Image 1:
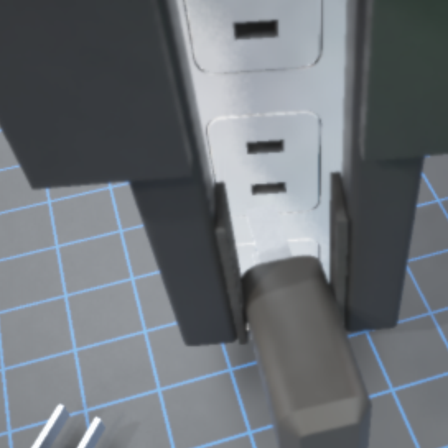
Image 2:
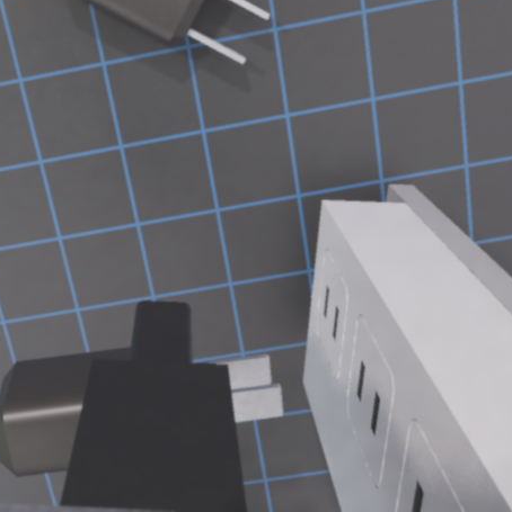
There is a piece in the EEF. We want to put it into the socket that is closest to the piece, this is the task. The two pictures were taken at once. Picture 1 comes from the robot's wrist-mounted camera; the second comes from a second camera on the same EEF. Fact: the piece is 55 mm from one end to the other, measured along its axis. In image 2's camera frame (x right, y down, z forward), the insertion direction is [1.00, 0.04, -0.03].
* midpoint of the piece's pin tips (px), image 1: (263, 230)
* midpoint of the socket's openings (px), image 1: (267, 168)
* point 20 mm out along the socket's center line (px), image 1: (272, 234)
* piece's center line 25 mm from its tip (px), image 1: (289, 318)
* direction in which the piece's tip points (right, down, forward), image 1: [-0.24, -0.79, 0.56]
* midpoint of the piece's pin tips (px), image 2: (275, 383)
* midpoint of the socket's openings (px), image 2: (367, 396)
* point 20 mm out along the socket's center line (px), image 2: (267, 392)
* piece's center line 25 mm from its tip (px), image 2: (151, 399)
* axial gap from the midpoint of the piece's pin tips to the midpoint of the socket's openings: 19 mm
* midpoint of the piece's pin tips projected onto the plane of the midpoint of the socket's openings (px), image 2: (369, 387)
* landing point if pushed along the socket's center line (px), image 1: (258, 169)
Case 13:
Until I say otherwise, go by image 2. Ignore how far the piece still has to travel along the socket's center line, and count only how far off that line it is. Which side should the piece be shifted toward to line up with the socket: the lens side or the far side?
the far side
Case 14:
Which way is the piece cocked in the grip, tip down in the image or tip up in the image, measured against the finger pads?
up
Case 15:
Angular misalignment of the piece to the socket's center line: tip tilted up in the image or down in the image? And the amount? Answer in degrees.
10° up
